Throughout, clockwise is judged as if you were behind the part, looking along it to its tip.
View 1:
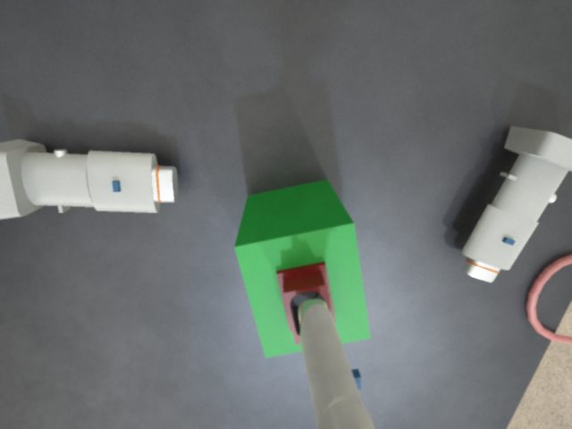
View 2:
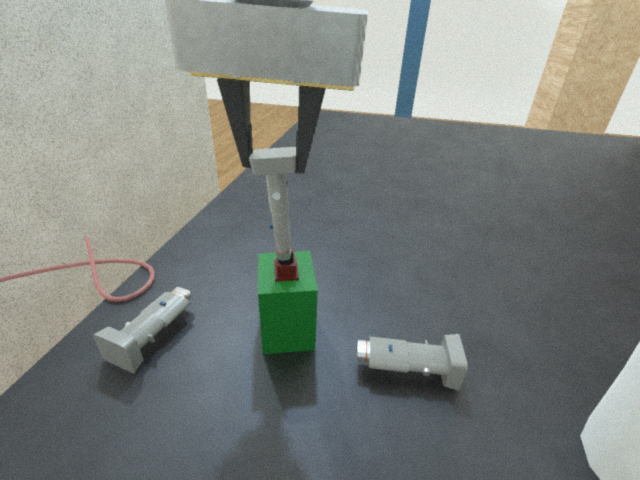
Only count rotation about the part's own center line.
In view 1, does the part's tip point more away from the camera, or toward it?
away
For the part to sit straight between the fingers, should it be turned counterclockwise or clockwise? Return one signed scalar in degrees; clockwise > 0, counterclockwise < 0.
+8
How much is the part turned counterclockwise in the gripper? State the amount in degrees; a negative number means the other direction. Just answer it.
+8
